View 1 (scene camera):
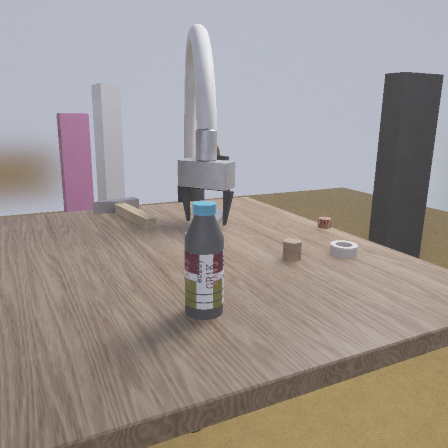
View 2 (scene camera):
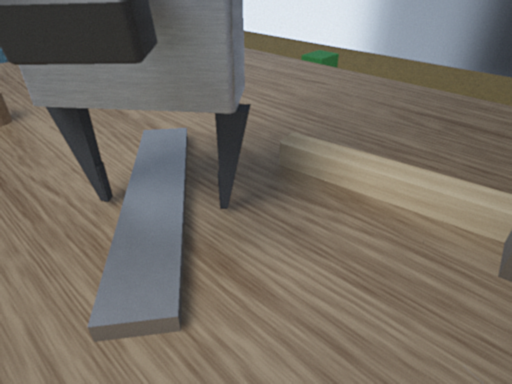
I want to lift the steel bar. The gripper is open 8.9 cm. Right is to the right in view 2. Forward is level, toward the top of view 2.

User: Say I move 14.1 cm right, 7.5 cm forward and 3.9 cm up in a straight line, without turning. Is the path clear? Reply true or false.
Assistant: false
